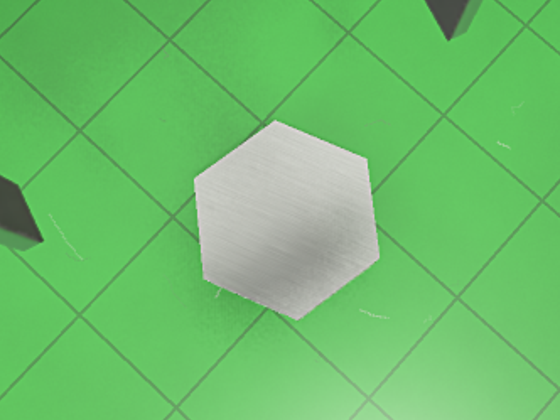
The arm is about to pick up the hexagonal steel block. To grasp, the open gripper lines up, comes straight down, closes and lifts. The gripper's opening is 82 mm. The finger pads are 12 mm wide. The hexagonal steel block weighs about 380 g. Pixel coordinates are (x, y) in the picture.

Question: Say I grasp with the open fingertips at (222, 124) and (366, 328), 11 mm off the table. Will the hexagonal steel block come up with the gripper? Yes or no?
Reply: Yes
